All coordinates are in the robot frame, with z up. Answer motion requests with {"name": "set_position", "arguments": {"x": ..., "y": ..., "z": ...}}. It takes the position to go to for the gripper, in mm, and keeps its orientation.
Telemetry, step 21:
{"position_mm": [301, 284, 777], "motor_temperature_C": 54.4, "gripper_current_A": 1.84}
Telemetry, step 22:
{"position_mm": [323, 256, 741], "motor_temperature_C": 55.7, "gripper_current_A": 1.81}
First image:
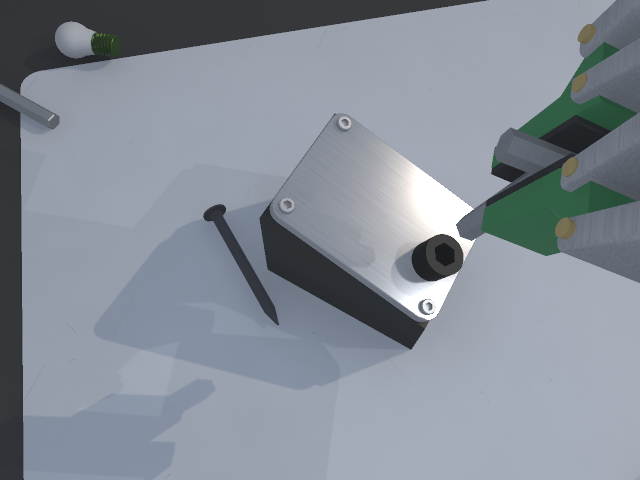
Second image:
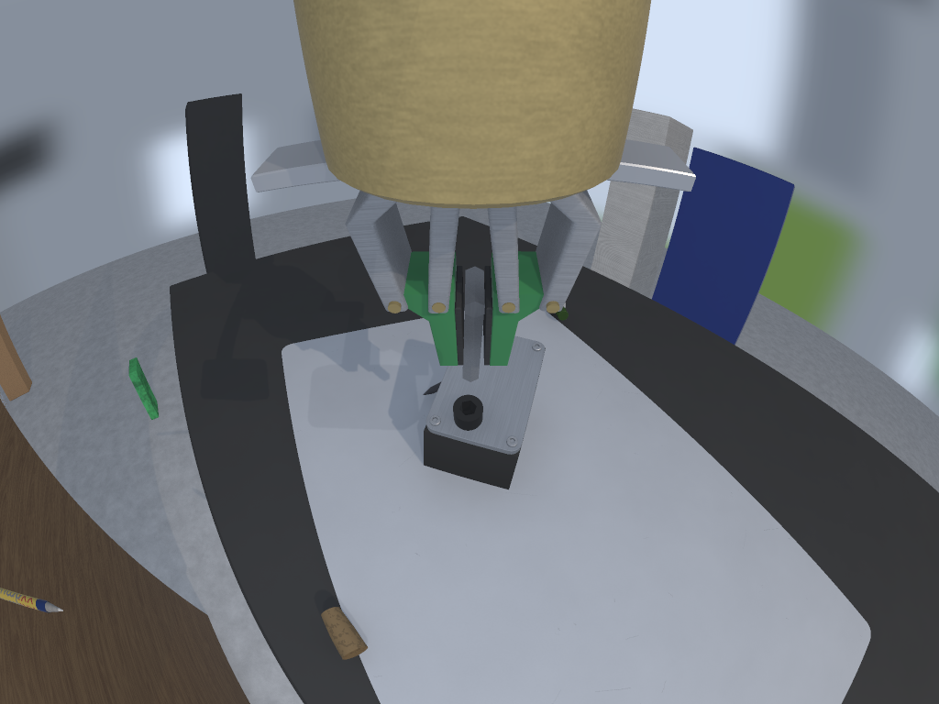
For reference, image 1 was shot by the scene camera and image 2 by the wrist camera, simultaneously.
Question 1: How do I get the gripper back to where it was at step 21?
{"name": "set_position", "arguments": {"x": 301, "y": 284, "z": 777}}
